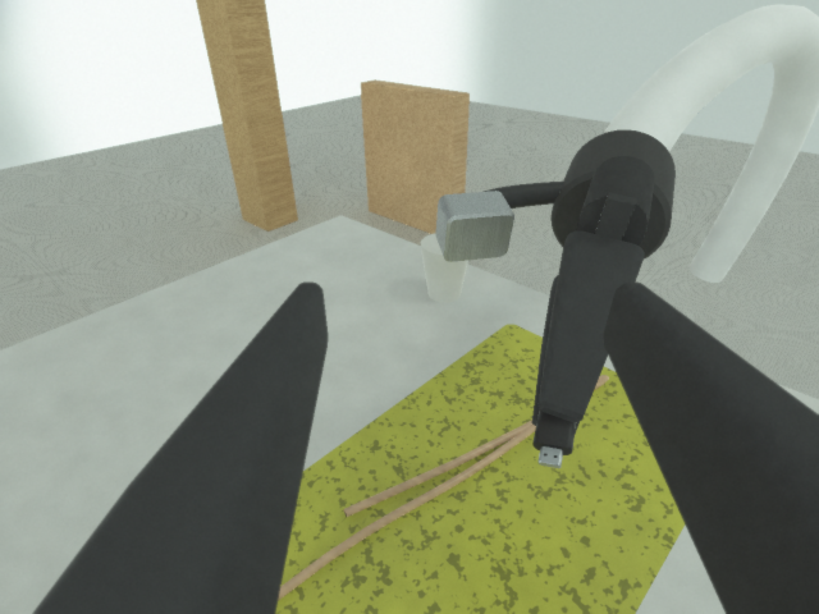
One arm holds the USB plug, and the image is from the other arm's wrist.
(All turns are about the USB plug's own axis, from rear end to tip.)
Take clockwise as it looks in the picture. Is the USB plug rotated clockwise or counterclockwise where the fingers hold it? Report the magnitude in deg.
13.7° counterclockwise

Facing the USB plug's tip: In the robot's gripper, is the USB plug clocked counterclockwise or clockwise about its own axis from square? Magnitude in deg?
13.7° counterclockwise

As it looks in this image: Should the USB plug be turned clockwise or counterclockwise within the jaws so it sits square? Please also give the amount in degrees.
13.7° clockwise

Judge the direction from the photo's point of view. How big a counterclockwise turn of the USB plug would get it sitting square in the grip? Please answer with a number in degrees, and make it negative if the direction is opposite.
-13.7
